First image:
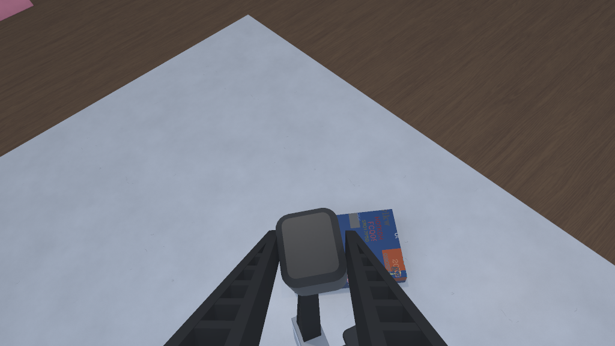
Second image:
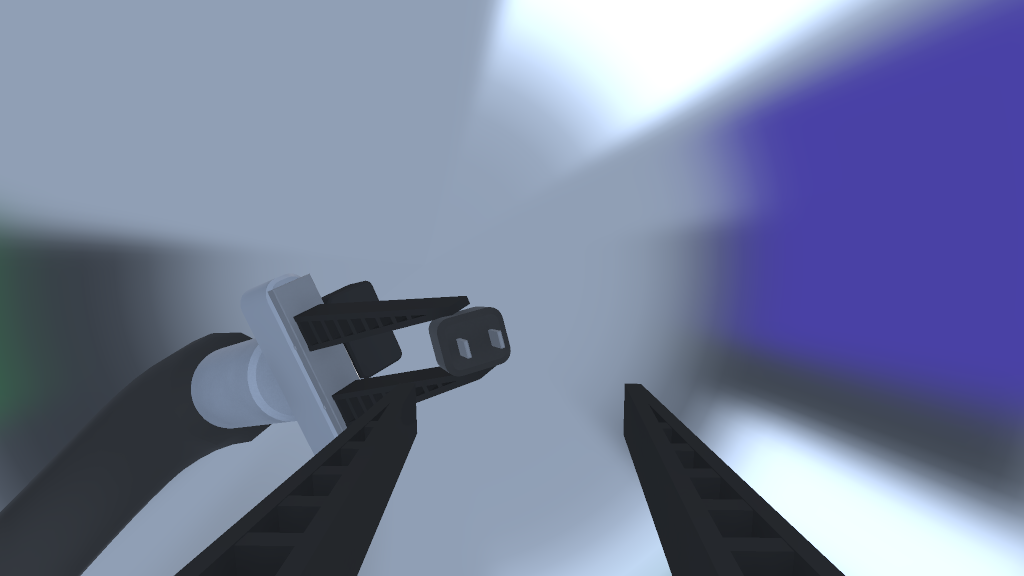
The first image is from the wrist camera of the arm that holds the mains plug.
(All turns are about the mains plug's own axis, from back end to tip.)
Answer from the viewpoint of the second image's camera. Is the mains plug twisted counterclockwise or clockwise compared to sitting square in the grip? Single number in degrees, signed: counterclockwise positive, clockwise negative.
-10

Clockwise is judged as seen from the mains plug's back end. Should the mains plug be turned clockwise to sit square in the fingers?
Yes

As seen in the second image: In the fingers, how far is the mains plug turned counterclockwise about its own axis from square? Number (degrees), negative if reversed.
-10
